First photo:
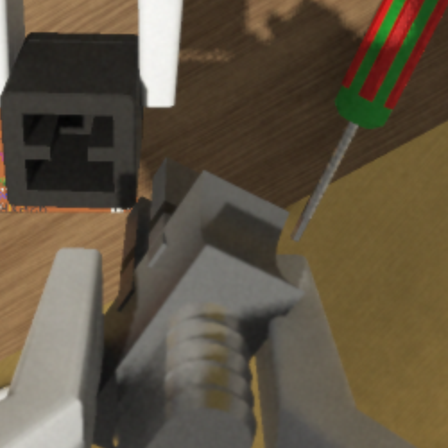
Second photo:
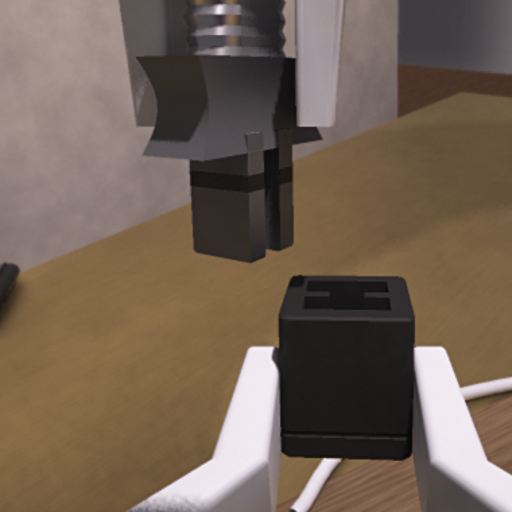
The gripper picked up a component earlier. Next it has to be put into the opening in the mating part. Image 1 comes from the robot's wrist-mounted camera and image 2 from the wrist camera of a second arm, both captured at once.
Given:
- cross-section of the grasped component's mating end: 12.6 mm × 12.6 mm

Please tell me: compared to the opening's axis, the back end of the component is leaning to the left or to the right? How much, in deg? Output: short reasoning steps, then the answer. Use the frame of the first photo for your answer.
Tip at (182, 202)
30 mm back along its center line: (181, 346)
If it were straight, that would be at (181, 348)
The difference has a component of 0.1 px to the left
At about 8.26 px/mm, that's 0.1 / 8.26 = 0.0 mm
Its back end leans asin(0.0 / 30) = 0° that way
Answer: 0°
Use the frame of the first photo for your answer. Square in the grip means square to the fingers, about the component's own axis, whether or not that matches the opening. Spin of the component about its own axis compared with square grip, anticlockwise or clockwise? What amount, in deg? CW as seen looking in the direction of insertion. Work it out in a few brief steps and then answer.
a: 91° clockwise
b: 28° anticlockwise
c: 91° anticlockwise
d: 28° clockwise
Across its tip, its midline runs from (148, 186) to (215, 219)
Square in the fingers, that would run from (143, 201) to (220, 203)
So it's rolled about 28° clockwise
Answer: d
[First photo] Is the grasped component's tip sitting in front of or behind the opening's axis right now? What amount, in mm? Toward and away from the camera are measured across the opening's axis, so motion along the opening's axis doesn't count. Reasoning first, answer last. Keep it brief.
The first photo: tip at (182, 202), opening at (69, 153)
The second photo: tip at (244, 249), opening at (346, 294)
Let g be the gap along the axis, d the offset away from the first photo's camera, and s the offset to the right in the first photo
s ≈ 18.6 mm
In the first photo it looks 3.4 mm out along the axis: 0.54 g + 0.83 d - 0.11 s = 3.4
In the second photo it looks 7.7 mm out along the axis: 0.94 g + 0.33 d + 0.04 s = 7.7
Solving: g = 6.6 mm, d = 2.3 mm
Answer: 2.3 mm behind
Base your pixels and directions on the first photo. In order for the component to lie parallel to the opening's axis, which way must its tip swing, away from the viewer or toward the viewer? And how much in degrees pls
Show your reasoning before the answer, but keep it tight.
If it were straight, the component would be seen about 35° from end-on
It's seen about 35° from end-on
Its back end leans 35 - 35 = 0°
Answer: 0°
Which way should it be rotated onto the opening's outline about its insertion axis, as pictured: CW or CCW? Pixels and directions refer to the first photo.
CCW
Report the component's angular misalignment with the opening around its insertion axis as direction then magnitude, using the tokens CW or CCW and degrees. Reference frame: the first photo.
CW 28
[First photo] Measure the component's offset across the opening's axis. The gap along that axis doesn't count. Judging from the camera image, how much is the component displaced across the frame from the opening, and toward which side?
18.6 mm toward the right
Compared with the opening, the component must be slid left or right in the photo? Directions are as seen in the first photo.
Left
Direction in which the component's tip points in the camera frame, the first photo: [0.04, -0.41, 0.91]
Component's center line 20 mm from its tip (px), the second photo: (241, 137)
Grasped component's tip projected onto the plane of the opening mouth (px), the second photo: (245, 285)
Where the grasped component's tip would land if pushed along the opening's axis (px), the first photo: (182, 178)
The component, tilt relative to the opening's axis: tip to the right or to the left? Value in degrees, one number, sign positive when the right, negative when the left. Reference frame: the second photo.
0
